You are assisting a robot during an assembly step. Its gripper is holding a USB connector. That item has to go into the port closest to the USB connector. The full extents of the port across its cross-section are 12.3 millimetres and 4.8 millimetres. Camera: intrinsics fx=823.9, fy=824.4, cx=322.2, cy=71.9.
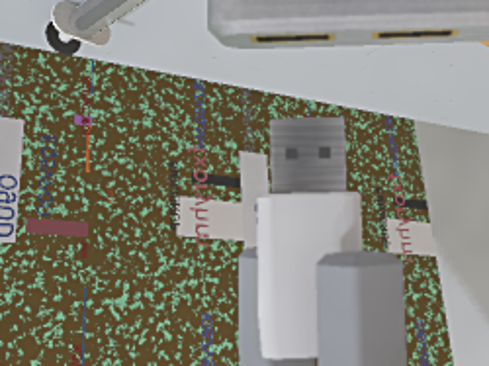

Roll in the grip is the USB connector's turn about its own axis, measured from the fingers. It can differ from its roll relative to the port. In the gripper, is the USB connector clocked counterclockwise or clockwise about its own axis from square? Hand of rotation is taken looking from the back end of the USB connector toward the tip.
Counterclockwise

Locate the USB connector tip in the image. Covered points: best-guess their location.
(306, 118)

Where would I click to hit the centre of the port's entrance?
(292, 38)

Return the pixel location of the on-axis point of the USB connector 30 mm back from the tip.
(311, 307)

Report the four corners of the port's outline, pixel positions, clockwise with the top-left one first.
(254, 36), (328, 34), (329, 39), (258, 42)

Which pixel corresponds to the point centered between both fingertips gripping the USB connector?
(313, 249)

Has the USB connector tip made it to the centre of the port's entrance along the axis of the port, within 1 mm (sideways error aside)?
No

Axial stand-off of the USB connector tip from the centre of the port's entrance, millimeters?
14.0 mm

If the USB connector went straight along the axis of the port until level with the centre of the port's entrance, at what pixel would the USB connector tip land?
(304, 34)

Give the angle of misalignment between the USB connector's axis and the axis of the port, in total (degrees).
0°
